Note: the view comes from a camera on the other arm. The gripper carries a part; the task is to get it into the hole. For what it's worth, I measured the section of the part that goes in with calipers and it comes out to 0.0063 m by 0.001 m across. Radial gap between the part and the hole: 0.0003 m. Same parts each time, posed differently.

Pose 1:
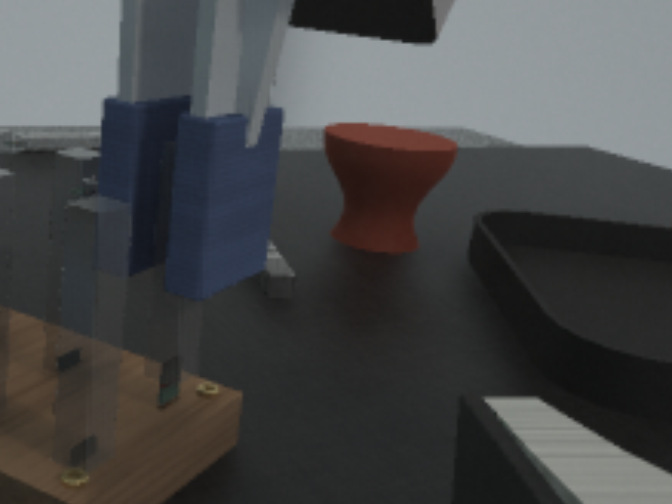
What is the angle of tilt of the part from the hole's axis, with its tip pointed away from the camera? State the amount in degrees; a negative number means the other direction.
0
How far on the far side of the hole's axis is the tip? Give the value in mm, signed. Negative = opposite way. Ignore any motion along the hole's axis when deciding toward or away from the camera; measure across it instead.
0.0
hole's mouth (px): [168, 403]
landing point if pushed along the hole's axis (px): [168, 403]

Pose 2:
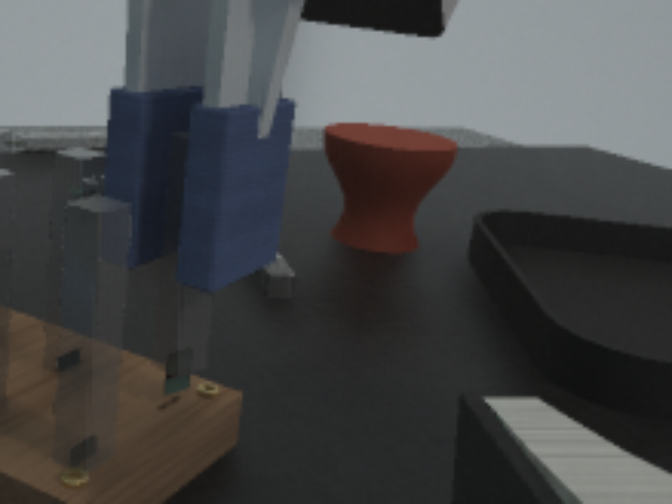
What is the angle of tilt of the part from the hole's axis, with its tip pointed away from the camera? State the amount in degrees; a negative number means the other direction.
0
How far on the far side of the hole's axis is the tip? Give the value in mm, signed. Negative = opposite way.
+0.4
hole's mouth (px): [168, 403]
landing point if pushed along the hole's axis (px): [175, 403]
